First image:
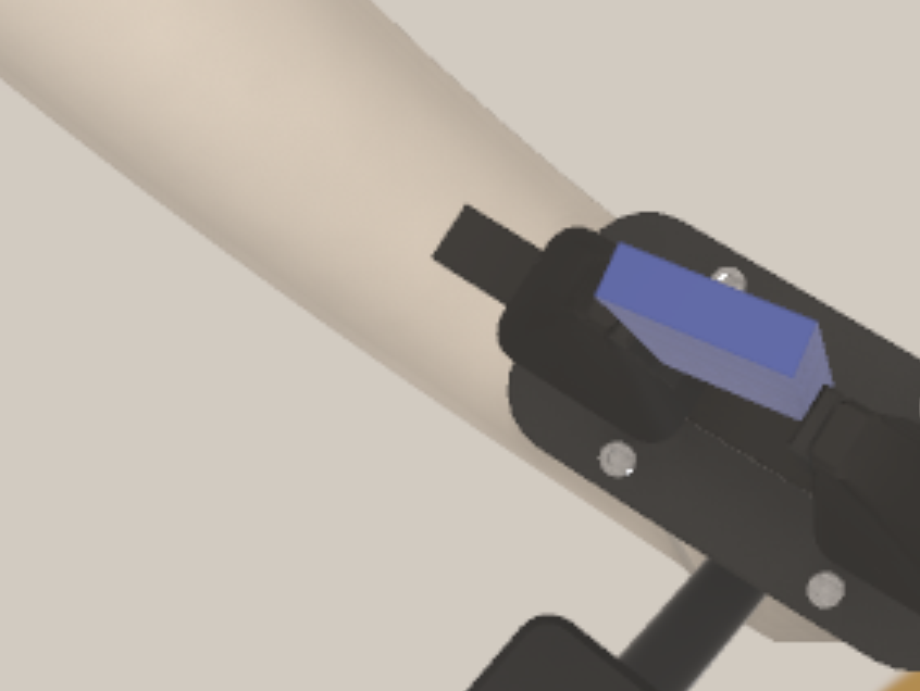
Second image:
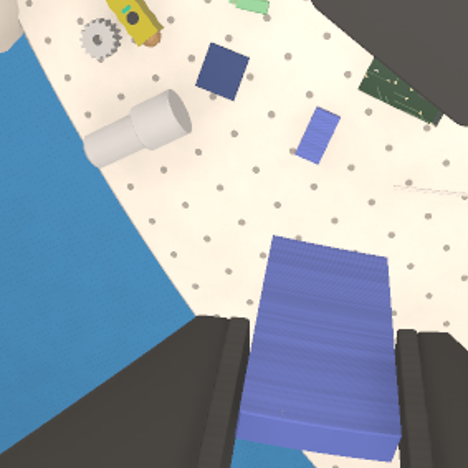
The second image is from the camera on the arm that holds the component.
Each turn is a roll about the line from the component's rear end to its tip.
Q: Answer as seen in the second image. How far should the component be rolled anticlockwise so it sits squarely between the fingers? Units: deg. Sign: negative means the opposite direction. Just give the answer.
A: 8
